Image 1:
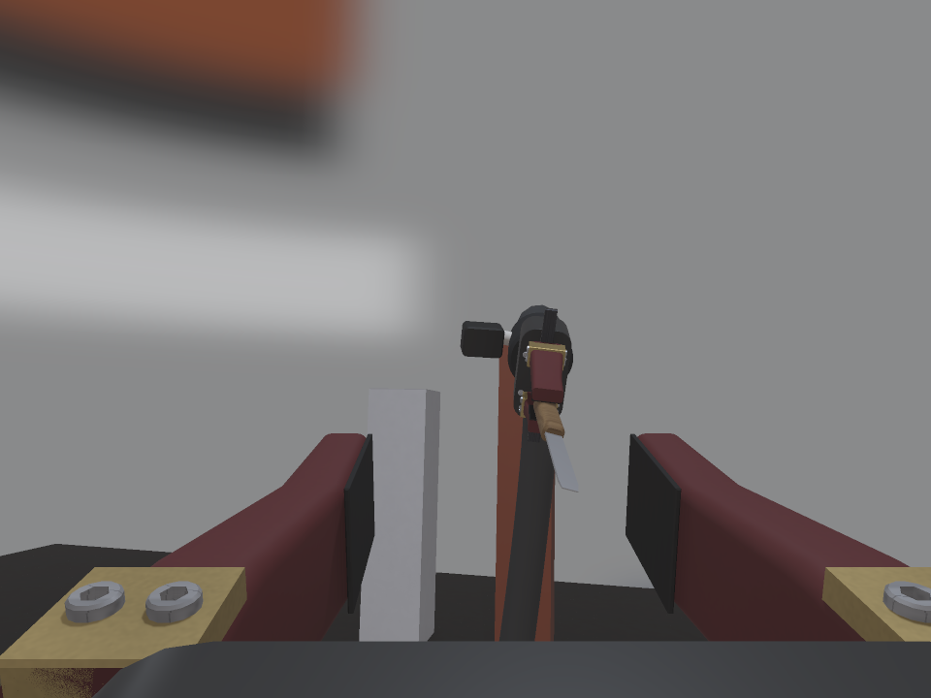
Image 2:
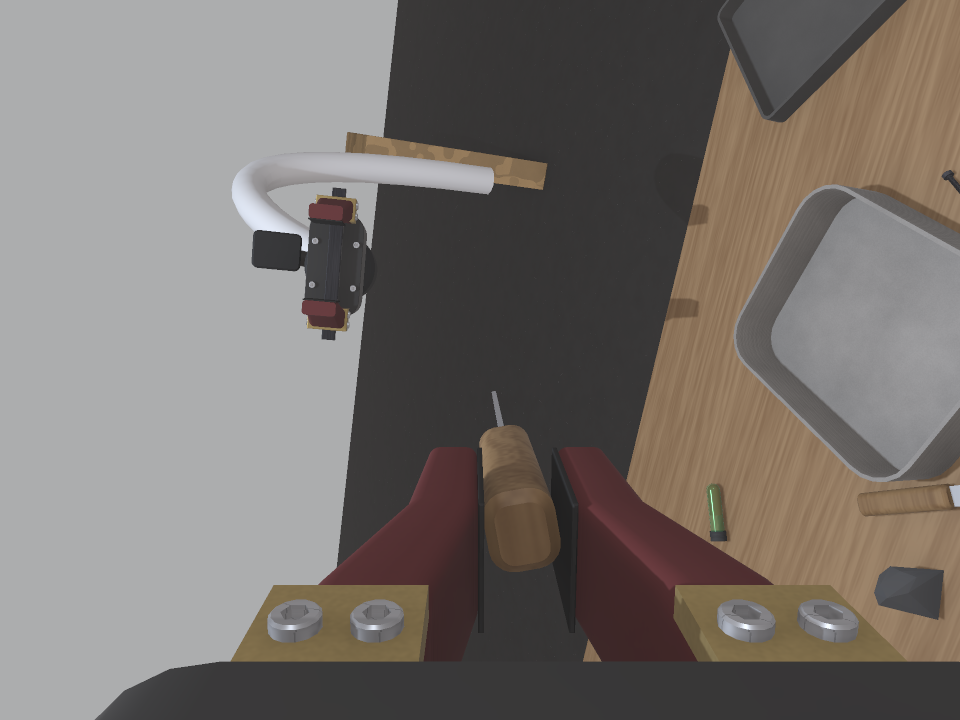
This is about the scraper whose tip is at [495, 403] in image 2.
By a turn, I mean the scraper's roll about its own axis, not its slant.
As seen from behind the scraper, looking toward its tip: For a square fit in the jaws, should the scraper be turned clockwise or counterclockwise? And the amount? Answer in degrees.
10 degrees clockwise
